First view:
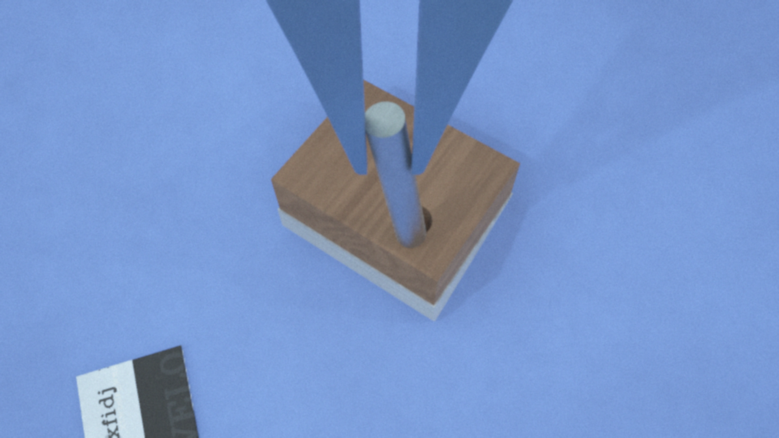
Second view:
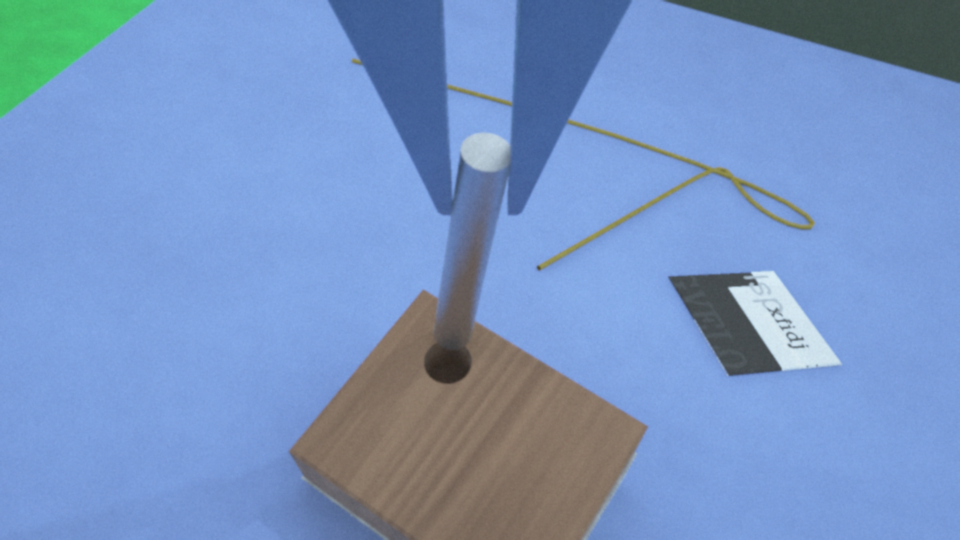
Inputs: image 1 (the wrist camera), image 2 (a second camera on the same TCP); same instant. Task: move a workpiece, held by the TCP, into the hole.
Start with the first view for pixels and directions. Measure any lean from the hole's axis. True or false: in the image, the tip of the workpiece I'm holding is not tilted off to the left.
True

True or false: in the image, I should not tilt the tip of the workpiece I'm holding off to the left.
False

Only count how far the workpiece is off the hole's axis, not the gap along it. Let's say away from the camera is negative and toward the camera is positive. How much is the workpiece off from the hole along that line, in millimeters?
+6.8 mm

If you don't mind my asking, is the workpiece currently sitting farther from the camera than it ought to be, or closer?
closer

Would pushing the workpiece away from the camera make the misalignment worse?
No

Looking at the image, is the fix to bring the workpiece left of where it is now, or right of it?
The fix is to bring it right.

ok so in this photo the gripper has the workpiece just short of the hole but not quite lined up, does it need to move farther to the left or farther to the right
farther to the right

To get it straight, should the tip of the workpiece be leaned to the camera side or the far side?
Lean it 4° to the camera side.

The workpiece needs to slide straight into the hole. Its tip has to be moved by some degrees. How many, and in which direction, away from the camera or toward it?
4 degrees, toward the camera.

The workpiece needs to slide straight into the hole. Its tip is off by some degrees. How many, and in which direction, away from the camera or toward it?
4 degrees, away from the camera.
